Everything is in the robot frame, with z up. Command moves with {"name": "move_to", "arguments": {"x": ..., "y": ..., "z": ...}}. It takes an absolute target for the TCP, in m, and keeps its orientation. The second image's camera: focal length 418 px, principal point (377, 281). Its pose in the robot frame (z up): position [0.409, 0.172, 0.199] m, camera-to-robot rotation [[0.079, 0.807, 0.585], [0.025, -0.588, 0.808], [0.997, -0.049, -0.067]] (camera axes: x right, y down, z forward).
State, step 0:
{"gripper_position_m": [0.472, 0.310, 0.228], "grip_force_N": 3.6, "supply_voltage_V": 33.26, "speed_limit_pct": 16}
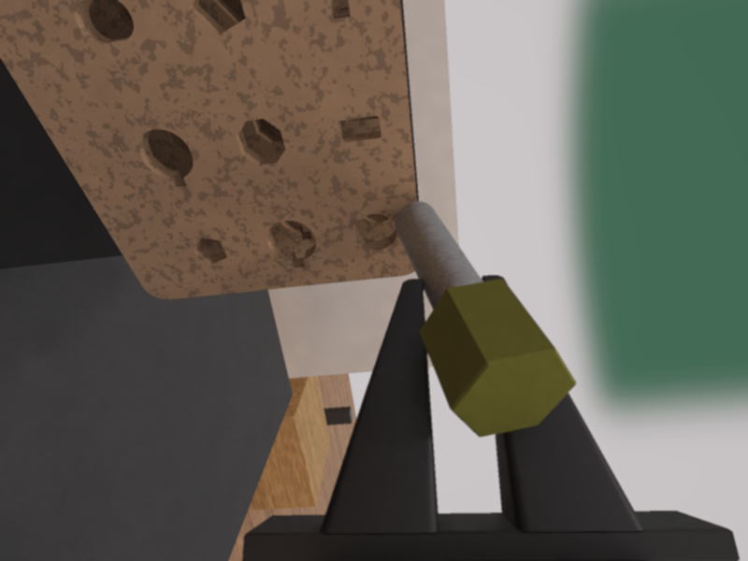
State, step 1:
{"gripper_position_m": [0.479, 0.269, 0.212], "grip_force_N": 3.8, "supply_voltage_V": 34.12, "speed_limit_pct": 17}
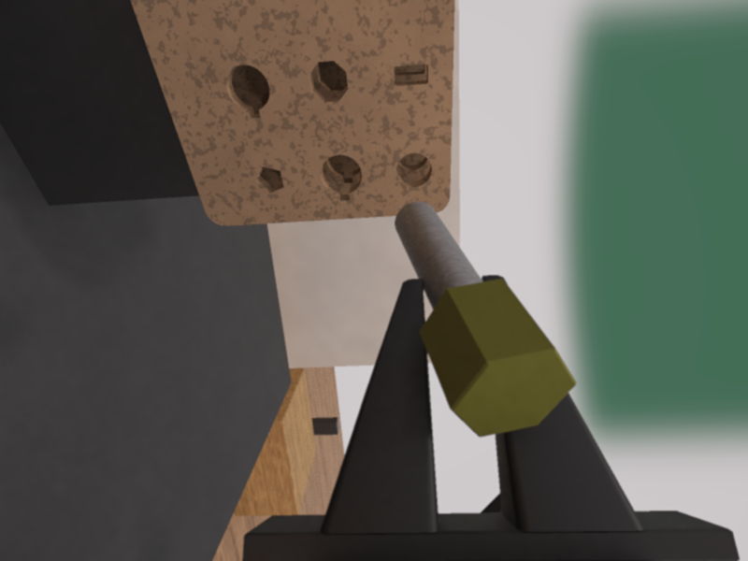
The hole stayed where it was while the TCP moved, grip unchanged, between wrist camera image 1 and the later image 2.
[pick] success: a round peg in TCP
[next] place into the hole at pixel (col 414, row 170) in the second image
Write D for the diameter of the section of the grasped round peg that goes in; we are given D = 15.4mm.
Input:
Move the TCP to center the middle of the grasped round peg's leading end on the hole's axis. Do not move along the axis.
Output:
{"name": "move_to", "arguments": {"x": 0.477, "y": 0.269, "z": 0.213}}
